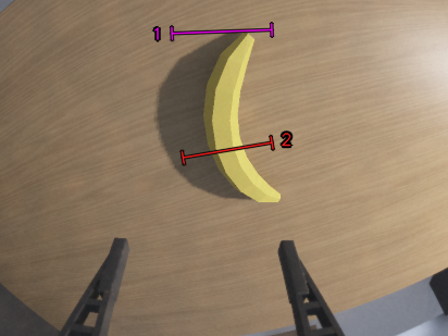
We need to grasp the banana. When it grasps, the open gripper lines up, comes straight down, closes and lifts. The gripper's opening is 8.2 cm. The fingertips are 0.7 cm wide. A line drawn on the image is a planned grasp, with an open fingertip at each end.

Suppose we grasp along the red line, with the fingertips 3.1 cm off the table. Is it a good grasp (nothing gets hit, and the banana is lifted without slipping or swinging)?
No
